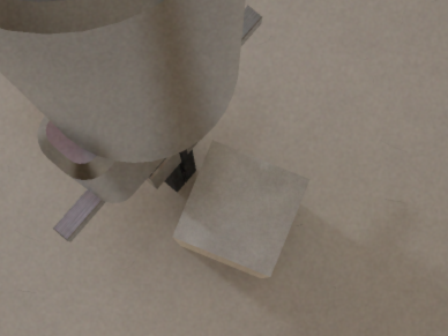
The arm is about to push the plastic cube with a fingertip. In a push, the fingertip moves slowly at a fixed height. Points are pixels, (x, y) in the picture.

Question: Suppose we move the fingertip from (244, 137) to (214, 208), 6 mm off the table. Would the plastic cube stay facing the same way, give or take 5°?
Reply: No.

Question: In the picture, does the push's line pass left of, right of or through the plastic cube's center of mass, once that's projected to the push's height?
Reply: Left of it

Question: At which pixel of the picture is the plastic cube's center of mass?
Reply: (238, 215)

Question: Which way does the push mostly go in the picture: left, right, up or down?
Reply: down
